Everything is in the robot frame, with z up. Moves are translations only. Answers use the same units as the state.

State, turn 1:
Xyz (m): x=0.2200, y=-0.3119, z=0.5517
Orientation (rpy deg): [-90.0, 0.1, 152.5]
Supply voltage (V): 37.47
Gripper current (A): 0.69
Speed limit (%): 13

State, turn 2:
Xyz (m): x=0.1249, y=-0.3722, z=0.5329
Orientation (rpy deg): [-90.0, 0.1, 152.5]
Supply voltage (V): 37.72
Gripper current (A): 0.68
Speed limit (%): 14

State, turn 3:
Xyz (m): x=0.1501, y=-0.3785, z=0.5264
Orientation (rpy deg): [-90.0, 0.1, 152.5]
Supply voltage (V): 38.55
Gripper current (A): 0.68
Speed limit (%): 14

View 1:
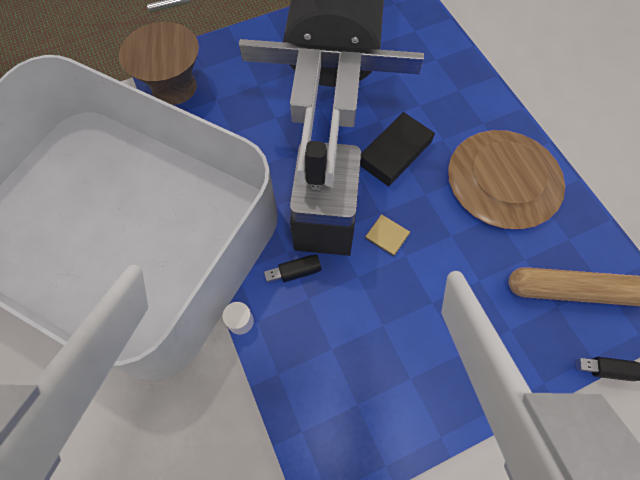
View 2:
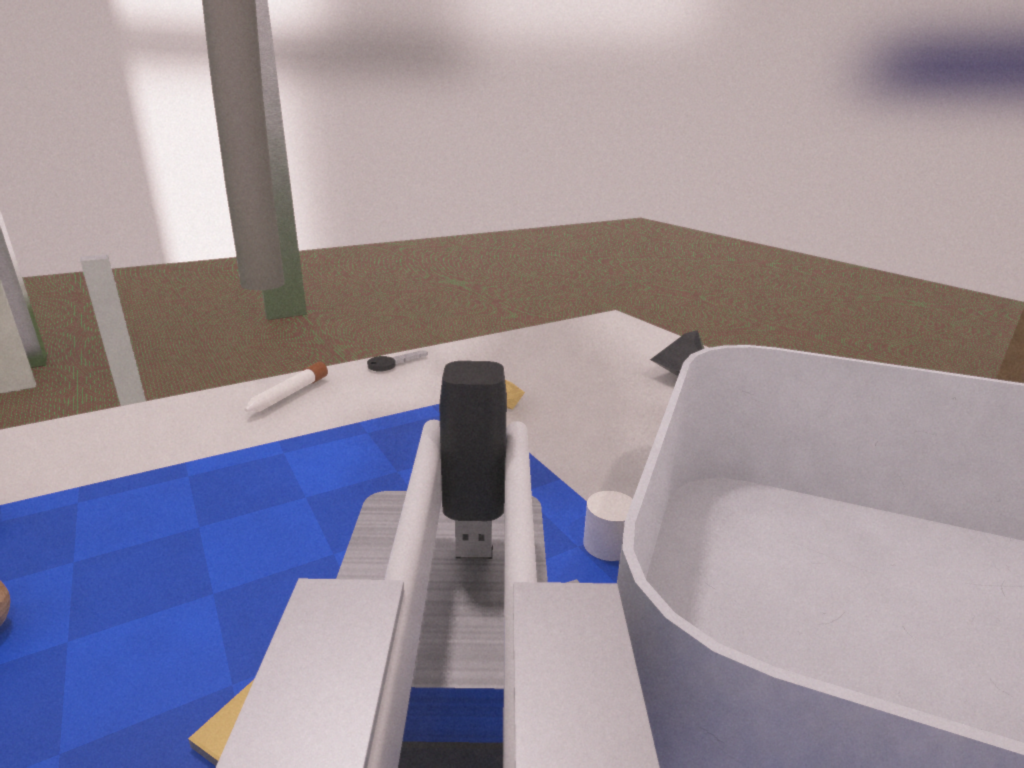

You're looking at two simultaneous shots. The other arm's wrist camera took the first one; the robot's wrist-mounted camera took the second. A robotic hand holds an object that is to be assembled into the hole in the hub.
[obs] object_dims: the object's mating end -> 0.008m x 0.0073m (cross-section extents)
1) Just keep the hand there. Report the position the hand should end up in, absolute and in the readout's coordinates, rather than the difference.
x=0.1501, y=-0.3785, z=0.5264
